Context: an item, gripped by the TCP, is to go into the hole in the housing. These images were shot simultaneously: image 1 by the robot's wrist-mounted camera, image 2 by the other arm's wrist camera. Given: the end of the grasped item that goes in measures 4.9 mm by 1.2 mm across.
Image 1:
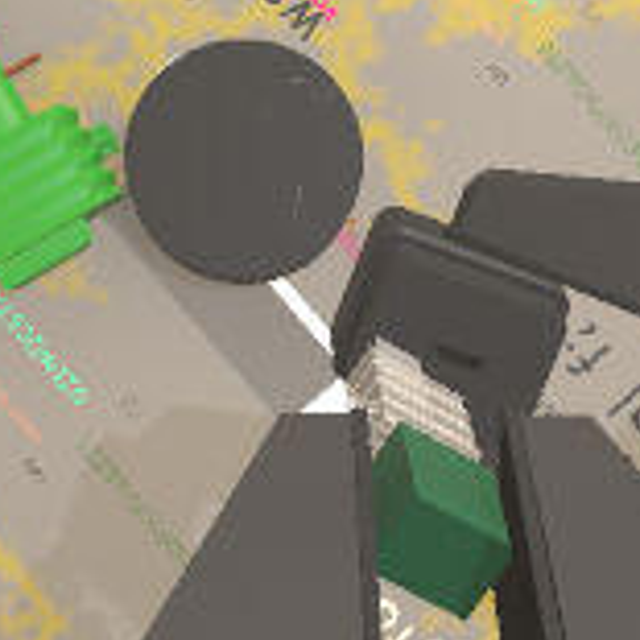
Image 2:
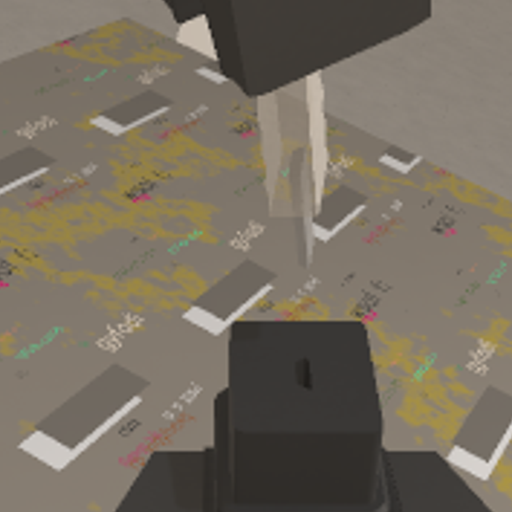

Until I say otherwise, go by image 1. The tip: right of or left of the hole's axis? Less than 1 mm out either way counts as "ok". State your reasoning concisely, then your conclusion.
Tip at [394, 353], hole at [457, 358]
Gap along the axis ≈ 9.6 mm
Pushed straight in, it lands at [389, 329]
Its miss has a component of 68.5 px left
Scale that way ≈ 10.17 px/mm
Offset = 68.5 / 10.17 = 6.7 mm
=> Left
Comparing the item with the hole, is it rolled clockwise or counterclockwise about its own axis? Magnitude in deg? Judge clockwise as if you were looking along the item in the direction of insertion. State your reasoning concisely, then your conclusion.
Across its tip, its midline runs from [372, 341] to [415, 364]
Matched to the hole, that would run from [370, 345] to [417, 361]
So it's rolled about 10° clockwise
=> Clockwise, 10°
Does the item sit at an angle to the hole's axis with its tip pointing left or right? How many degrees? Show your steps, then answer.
Tip at [394, 353]
30 mm back along its center line: [429, 505]
If it were straight, that would be at [410, 448]
The difference has a component of 19.4 px right
At about 12.82 px/mm, that's 19.4 / 12.82 = 1.5 mm
Its tail end leans asin(1.5 / 30) = 3° that way, so its tip points left
=> Left, 3°
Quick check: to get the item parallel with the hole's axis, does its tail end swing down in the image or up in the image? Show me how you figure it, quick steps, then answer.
Tip at [394, 353]
30 mm back along its center line: [429, 505]
If it were straight, that would be at [410, 448]
The difference has a component of 58.8 px down in the image
At about 12.26 px/mm, that's 58.8 / 12.26 = 4.8 mm
Its tail end leans asin(4.8 / 30) = 9° that way, so its tip points up in the image
=> Up
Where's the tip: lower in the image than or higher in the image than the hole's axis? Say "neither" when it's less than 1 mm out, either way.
Higher
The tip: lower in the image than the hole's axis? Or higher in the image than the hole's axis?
Higher
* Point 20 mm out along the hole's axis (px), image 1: [475, 414]
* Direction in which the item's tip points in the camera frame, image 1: [-0.05, -0.37, 0.93]
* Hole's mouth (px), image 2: [302, 373]
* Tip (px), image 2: [305, 254]
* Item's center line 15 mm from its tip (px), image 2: [294, 132]
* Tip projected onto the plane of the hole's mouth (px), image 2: [301, 330]
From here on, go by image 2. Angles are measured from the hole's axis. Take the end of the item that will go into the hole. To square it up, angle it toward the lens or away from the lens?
Toward the lens
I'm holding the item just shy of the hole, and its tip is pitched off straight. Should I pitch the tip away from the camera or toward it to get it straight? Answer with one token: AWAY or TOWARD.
TOWARD
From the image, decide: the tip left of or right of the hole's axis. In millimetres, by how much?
Left, 0.5 mm
